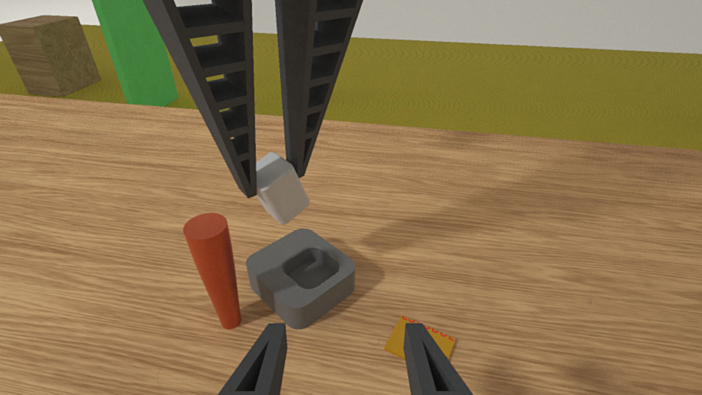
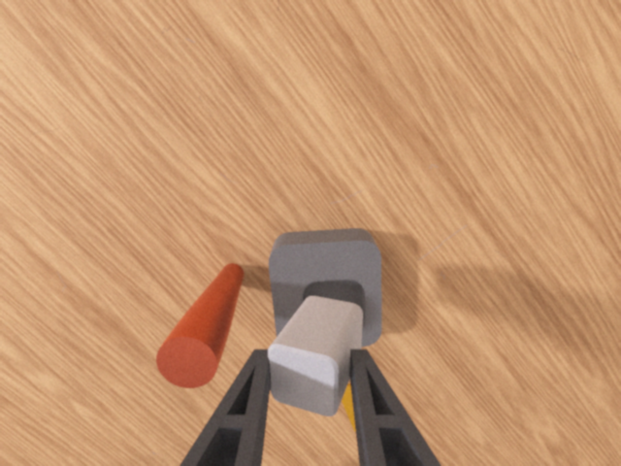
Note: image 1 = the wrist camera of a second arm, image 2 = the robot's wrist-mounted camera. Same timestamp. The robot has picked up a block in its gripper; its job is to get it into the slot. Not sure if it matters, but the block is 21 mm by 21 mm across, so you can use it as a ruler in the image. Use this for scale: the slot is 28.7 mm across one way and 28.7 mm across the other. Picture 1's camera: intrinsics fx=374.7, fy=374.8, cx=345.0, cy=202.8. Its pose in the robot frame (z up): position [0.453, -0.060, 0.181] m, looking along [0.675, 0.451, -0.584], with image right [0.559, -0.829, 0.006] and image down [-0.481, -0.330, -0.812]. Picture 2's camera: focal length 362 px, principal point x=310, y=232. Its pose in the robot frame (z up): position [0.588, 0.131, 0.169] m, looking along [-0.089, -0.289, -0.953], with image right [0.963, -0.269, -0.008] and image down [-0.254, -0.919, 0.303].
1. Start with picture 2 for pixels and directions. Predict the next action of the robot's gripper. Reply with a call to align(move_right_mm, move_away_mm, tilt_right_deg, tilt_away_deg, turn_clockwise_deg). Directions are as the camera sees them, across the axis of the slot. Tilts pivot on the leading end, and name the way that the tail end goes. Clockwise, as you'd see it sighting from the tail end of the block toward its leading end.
align(1.0, 15.5, 20, 0, -4)
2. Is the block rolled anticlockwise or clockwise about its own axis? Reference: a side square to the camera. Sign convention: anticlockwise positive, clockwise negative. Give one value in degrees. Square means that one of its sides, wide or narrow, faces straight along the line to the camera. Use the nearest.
23
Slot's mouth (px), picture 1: x=311, y=266
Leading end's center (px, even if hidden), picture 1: x=288, y=206
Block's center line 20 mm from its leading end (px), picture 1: x=274, y=183
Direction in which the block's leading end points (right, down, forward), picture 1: [0.23, 0.61, 0.75]
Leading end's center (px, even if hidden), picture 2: x=333, y=324
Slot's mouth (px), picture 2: x=334, y=309
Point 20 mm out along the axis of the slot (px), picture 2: x=337, y=334
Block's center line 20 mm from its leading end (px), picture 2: x=313, y=359
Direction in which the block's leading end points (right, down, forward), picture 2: [0.36, -0.32, 0.88]
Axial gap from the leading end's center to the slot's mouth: 37.2 mm
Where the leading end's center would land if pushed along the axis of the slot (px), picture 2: x=329, y=279
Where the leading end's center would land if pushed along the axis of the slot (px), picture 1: x=293, y=254
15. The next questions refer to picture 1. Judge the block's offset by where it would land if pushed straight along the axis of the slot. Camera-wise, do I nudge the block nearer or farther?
nearer
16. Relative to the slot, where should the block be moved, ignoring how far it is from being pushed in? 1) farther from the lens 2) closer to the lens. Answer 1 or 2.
2
